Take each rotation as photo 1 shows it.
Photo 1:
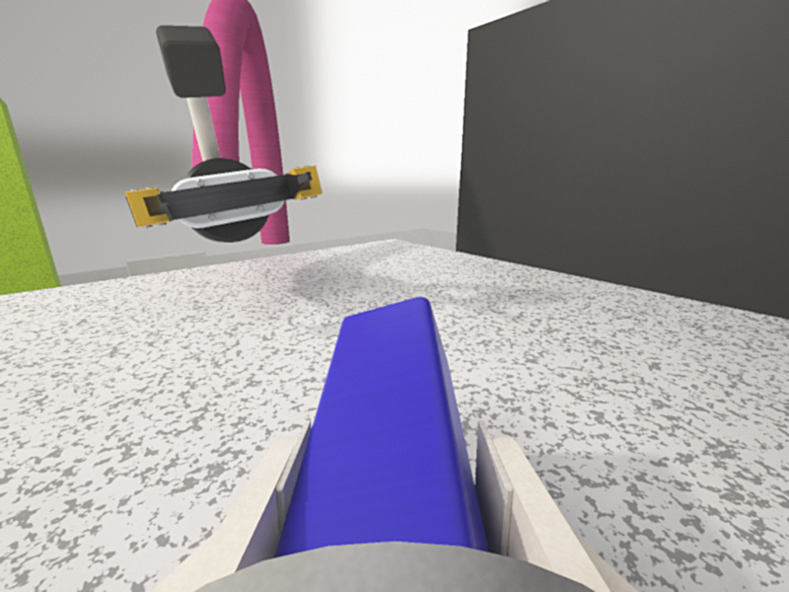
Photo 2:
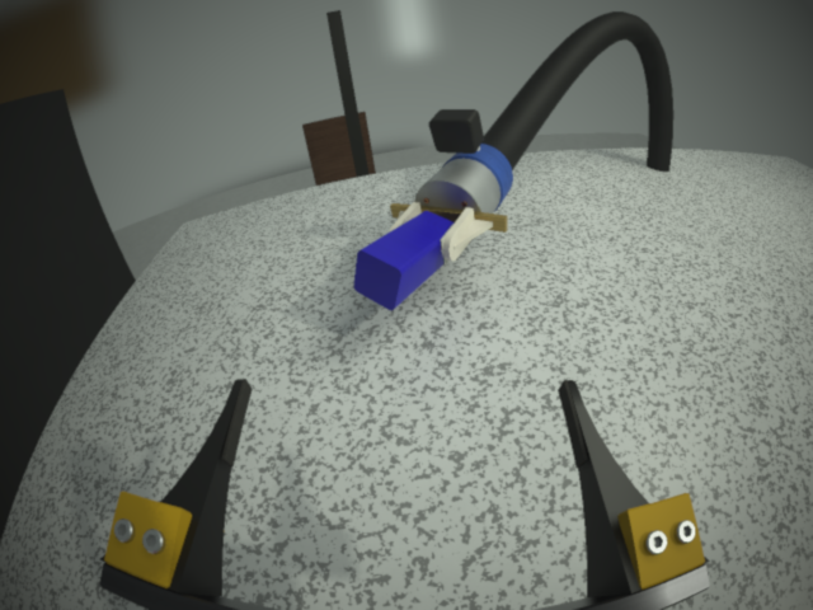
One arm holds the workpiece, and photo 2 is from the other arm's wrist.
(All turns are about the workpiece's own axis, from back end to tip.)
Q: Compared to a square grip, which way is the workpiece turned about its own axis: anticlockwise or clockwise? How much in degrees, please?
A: Anticlockwise, 17.2°

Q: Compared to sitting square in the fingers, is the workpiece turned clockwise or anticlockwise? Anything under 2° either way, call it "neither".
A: Anticlockwise
